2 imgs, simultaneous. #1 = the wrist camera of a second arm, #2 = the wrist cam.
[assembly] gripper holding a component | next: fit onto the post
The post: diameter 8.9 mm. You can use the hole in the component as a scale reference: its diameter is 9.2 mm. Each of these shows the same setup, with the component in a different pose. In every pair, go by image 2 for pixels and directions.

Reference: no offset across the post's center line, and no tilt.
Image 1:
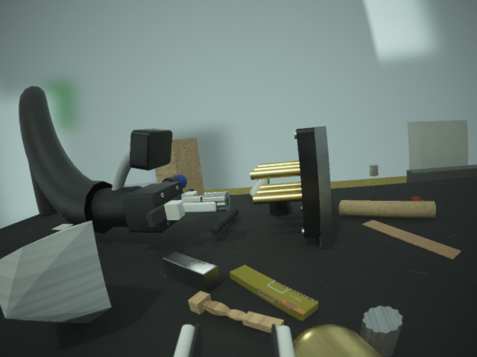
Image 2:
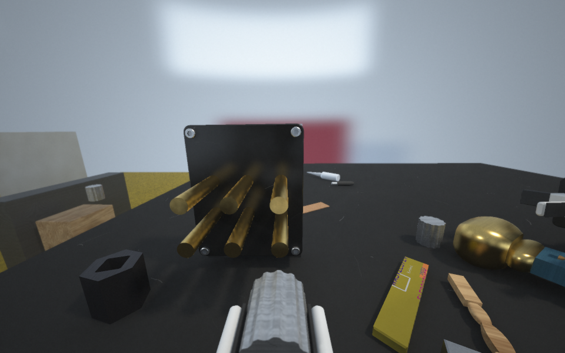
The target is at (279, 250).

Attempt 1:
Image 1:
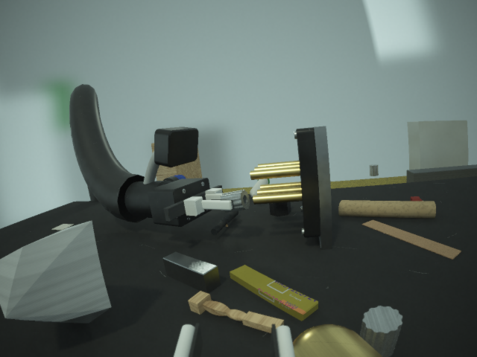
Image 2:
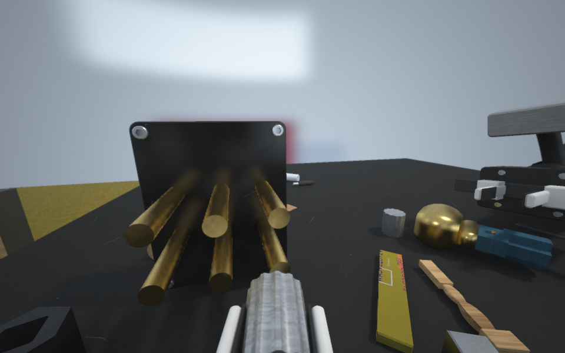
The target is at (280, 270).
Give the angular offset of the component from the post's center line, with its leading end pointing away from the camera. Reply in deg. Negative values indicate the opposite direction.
-5.6

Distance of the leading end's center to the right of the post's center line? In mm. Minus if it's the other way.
-4
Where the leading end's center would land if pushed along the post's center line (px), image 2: (270, 273)
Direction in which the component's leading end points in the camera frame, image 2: [-0.04, -0.37, 0.93]
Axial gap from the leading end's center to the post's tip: 10 mm

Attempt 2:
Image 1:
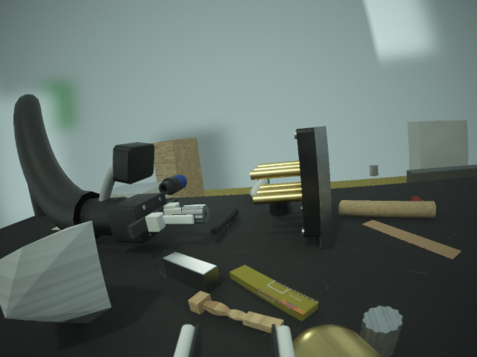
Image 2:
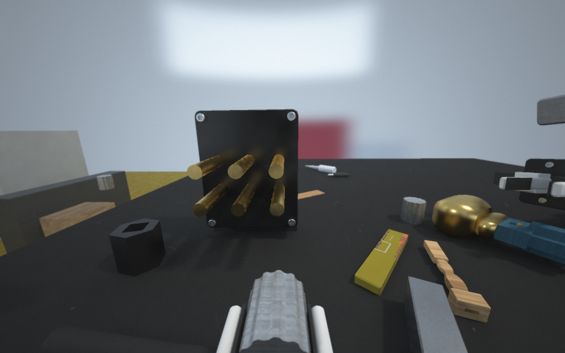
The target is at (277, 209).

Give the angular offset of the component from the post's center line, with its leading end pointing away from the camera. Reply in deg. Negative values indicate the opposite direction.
0.0

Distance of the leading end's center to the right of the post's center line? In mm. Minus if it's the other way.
3
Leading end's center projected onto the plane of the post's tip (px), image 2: (280, 226)
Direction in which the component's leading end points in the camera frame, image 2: [0.01, -0.24, 0.97]
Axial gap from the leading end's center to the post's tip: 51 mm

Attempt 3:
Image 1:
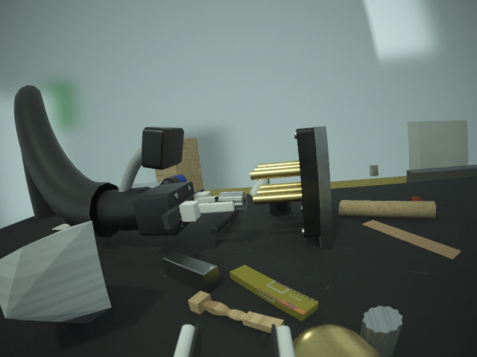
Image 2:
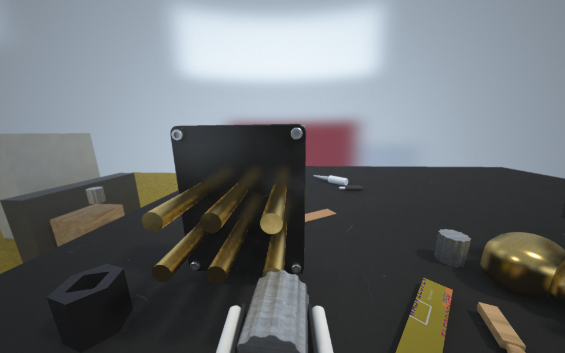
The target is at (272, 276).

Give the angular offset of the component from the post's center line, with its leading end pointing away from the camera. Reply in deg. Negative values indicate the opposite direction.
0.3

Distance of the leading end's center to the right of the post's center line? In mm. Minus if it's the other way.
4
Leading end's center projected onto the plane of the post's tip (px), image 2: (282, 277)
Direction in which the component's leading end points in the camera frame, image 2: [0.11, -0.22, 0.97]
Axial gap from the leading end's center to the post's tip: 9 mm

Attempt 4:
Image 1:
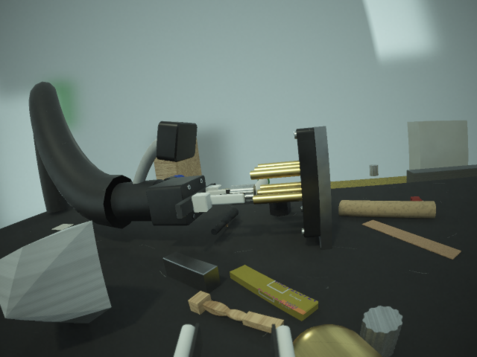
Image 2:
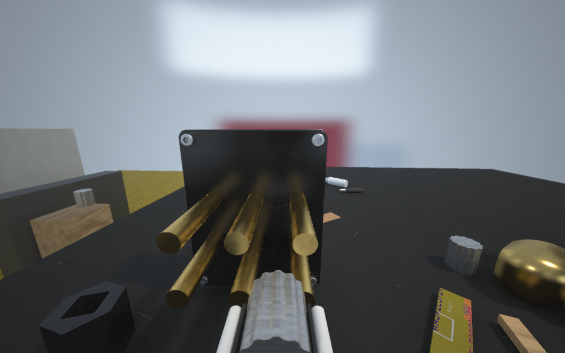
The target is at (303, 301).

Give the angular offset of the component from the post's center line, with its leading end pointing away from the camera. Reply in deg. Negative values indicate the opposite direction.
0.4

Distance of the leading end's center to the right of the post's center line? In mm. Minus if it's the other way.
-10
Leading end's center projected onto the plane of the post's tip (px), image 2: (277, 292)
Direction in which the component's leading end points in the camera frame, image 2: [0.00, -0.23, 0.97]
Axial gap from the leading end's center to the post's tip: 0 mm

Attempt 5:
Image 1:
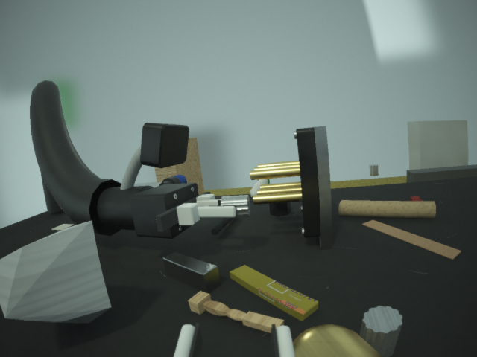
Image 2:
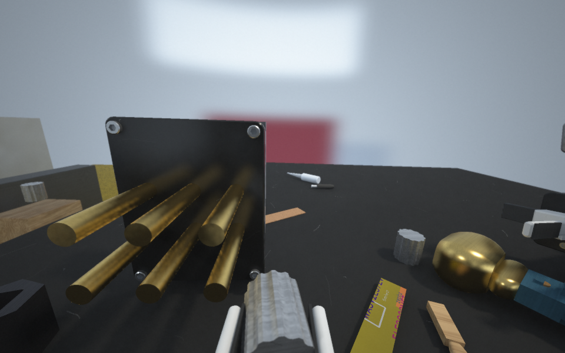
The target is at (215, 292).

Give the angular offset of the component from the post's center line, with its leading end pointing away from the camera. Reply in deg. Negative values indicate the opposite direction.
1.8

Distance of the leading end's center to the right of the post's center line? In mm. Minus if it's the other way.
21
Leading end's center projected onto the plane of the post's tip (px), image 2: (272, 291)
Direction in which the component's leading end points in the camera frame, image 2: [-0.13, -0.23, 0.96]
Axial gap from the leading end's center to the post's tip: 1 mm
